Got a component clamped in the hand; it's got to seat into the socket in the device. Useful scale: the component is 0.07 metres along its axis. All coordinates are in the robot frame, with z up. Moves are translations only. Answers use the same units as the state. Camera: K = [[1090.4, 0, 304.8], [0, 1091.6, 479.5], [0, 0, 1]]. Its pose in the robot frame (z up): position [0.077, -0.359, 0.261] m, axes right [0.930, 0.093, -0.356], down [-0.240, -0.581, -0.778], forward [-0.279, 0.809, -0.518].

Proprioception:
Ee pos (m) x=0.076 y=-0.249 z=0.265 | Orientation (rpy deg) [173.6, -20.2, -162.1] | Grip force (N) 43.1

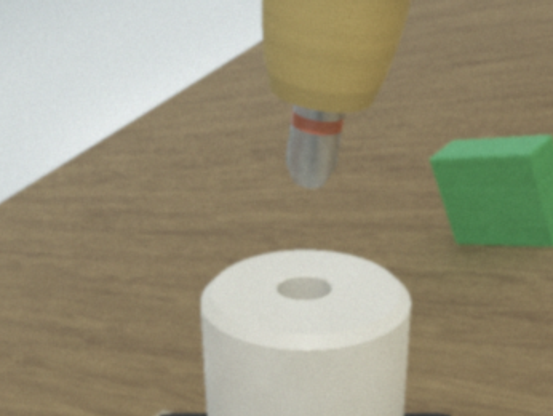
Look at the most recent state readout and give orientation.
[173.6, -20.2, -162.1]

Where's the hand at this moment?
x=0.076 y=-0.249 z=0.265

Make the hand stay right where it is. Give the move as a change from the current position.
x=0.000 y=0.000 z=0.000

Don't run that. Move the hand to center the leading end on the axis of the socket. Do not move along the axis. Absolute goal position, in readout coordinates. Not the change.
x=0.076 y=-0.252 z=0.265
